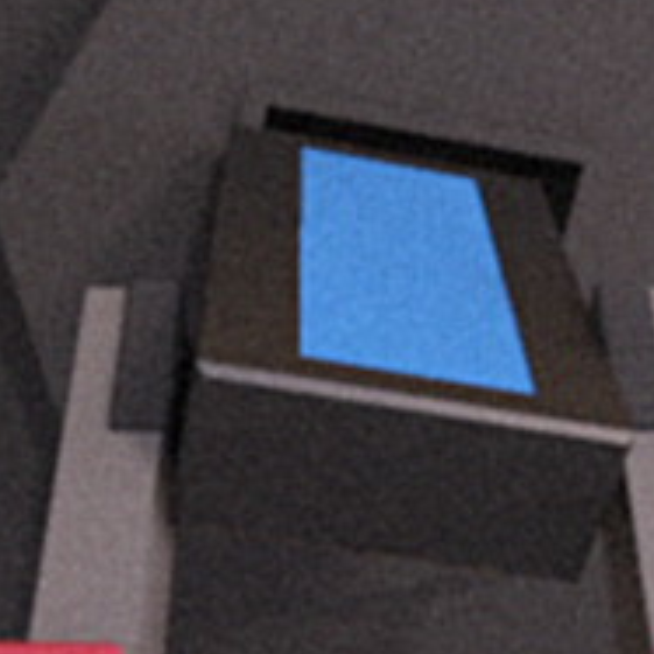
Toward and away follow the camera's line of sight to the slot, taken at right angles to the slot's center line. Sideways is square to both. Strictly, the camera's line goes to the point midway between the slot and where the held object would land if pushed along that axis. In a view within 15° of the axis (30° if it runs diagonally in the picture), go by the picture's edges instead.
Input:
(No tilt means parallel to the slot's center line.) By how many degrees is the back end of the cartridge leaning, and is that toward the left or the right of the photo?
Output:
5°, toward the left.
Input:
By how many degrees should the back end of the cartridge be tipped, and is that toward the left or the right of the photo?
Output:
5°, toward the right.
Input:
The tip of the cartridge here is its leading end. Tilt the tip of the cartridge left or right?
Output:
Left
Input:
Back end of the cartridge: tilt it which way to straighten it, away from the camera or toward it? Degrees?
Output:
Toward the camera, 6°
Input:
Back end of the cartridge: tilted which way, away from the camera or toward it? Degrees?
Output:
Away from the camera, 6°
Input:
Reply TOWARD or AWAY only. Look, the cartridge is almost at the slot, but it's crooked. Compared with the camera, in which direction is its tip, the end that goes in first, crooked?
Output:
TOWARD
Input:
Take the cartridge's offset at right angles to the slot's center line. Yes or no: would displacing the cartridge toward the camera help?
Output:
No
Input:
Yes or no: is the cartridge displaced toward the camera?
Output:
Yes
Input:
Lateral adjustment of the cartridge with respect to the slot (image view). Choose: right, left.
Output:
Right
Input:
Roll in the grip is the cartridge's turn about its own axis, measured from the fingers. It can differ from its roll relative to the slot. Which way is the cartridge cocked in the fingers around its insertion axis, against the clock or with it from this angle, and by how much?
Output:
With the clock, 12°
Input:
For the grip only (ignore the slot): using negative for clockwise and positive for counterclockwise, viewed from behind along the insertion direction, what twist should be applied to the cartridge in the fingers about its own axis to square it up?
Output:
12°
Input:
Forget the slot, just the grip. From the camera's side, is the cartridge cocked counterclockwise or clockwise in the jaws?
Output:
clockwise
